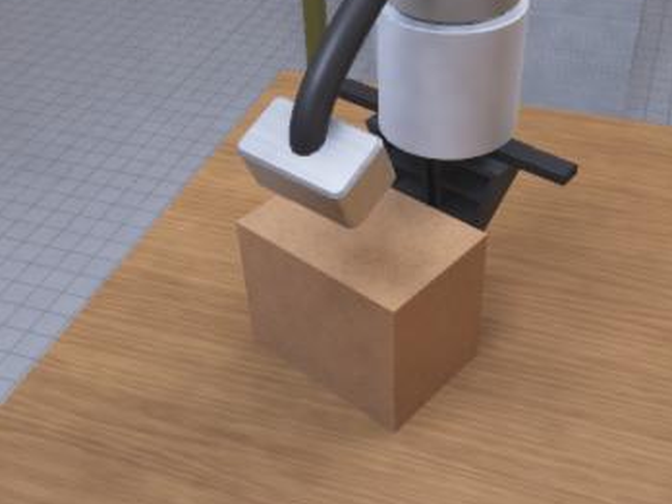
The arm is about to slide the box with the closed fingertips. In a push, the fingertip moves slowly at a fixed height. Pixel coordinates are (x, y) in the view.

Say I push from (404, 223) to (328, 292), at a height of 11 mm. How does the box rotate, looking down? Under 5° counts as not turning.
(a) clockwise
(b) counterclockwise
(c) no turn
b
